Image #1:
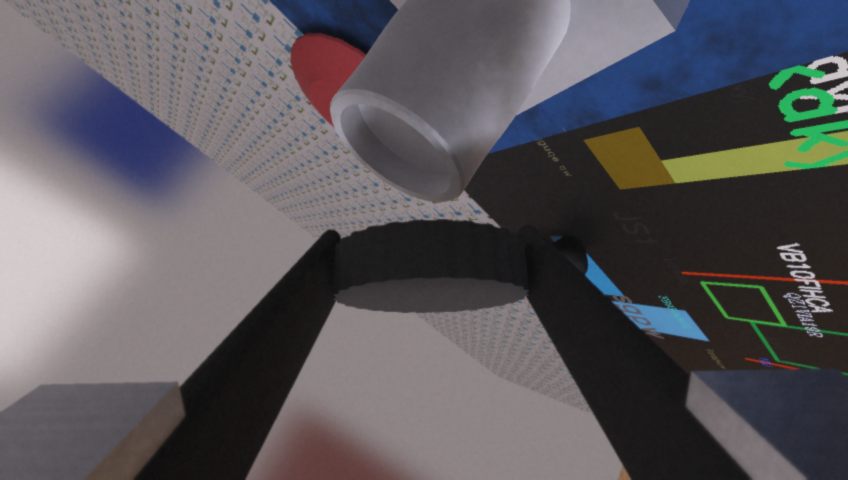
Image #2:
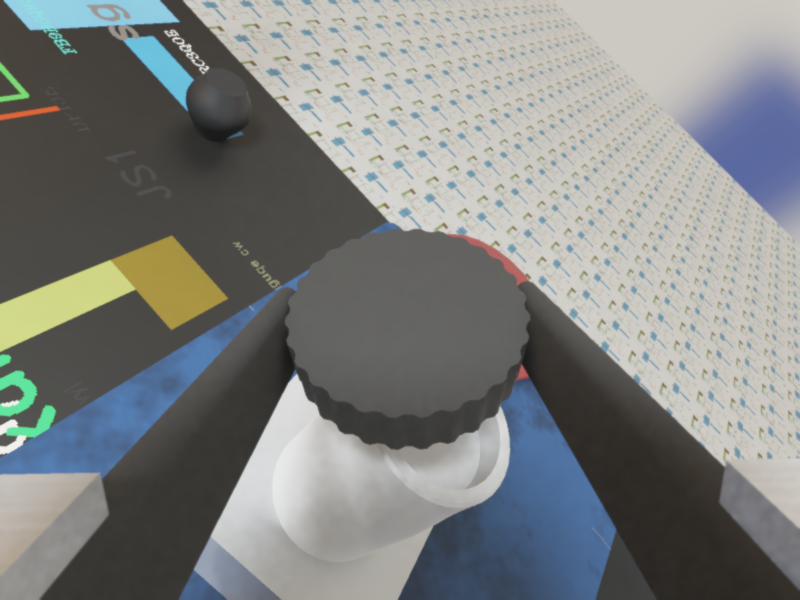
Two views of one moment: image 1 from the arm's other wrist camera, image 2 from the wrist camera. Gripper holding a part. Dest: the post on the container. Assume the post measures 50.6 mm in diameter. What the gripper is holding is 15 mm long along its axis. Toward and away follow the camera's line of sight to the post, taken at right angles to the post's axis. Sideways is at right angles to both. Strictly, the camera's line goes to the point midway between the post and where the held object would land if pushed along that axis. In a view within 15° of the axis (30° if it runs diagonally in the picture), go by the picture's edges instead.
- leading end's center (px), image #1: (429, 251)
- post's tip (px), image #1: (394, 154)
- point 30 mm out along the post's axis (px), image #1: (341, 227)
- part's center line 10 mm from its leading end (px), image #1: (430, 283)
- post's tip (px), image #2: (445, 418)
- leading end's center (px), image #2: (407, 345)
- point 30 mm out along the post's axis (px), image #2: (510, 376)
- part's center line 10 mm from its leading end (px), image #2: (407, 320)
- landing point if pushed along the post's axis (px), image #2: (369, 379)
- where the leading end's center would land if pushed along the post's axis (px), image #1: (462, 198)
